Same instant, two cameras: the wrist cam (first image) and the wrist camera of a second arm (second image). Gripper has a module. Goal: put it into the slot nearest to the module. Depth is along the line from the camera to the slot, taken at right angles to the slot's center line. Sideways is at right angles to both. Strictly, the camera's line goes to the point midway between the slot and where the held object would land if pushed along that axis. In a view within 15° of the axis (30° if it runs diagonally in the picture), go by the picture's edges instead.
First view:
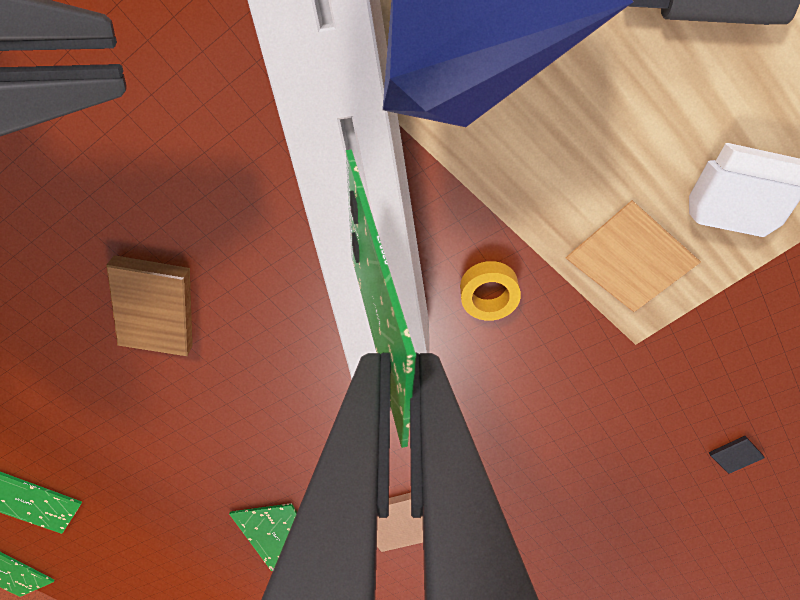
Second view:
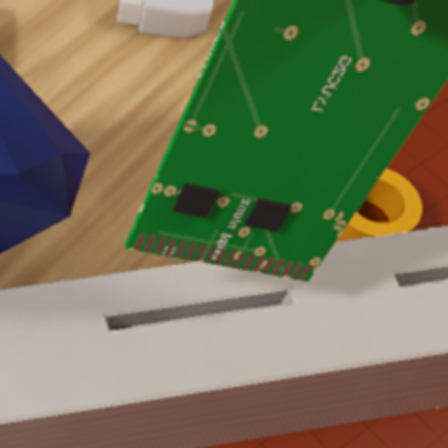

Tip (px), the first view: (351, 207)
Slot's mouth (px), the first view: (359, 184)
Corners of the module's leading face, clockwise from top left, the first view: (345, 149), (351, 149), (356, 254), (350, 255)
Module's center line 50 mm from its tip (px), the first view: (392, 354)
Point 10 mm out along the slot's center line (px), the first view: (356, 199)
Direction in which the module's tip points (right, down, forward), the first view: [-0.24, -0.75, 0.61]
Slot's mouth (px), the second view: (201, 308)
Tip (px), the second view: (218, 264)
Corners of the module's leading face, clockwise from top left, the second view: (124, 244), (305, 277), (307, 282), (125, 249)
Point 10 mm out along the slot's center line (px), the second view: (213, 280)
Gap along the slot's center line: 16.3 mm
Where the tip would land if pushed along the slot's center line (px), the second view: (198, 311)
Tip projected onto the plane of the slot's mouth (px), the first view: (356, 181)
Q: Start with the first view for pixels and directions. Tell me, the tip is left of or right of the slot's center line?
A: Left
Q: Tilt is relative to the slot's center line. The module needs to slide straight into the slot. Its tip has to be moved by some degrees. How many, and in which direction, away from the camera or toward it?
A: 10.6 degrees, away from the camera.
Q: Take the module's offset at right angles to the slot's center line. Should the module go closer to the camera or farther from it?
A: Farther
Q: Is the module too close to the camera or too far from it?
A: Too close
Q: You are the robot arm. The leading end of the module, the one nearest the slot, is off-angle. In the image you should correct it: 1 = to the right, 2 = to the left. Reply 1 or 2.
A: 1
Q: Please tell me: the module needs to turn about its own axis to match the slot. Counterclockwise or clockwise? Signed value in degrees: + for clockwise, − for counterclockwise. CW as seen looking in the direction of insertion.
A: -8.7
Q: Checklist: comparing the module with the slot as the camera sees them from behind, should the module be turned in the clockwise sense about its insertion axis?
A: No
